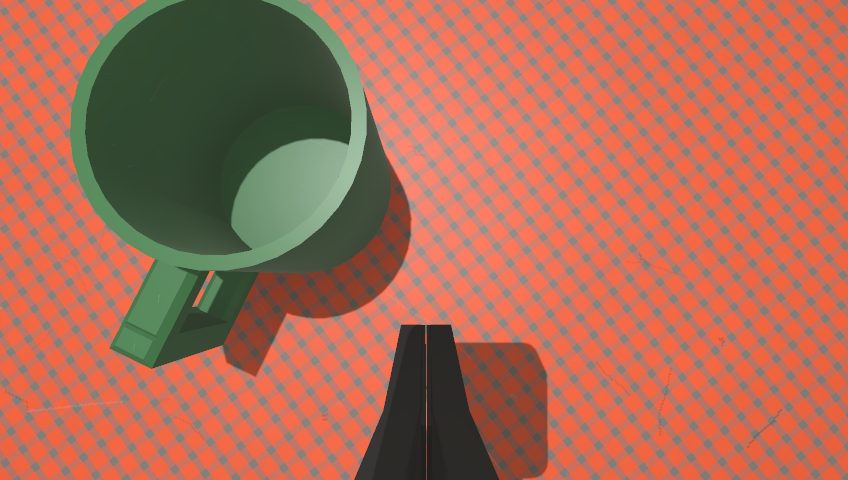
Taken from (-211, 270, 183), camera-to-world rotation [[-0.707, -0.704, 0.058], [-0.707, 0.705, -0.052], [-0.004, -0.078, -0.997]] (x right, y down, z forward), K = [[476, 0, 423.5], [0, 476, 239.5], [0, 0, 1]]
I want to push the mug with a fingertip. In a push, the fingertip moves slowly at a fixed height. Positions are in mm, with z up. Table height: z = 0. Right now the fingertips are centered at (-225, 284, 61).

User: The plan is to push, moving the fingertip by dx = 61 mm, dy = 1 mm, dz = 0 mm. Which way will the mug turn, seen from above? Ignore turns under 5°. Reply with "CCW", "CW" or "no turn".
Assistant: no turn

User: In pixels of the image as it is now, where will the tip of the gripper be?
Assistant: (256, 190)

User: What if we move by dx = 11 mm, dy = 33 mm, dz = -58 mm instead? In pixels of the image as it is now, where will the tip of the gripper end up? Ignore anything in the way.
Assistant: (340, 372)
